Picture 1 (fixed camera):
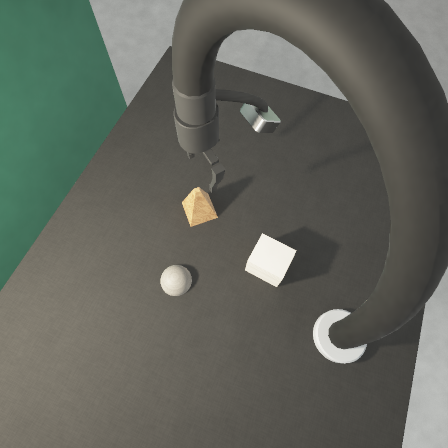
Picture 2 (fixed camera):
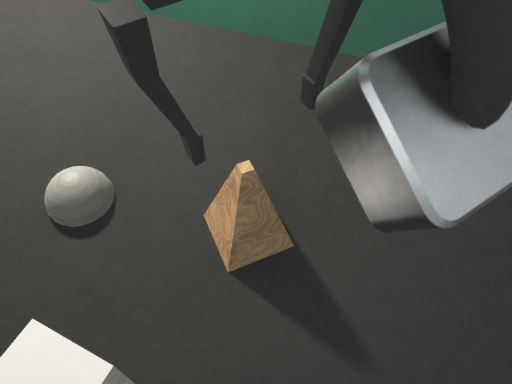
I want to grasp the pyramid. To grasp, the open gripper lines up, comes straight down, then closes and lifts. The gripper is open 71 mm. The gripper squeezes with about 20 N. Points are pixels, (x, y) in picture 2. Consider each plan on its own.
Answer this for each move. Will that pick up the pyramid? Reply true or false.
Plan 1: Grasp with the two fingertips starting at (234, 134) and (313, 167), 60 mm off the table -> false
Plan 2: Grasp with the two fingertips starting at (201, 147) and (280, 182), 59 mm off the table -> false
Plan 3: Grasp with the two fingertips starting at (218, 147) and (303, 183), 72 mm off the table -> false
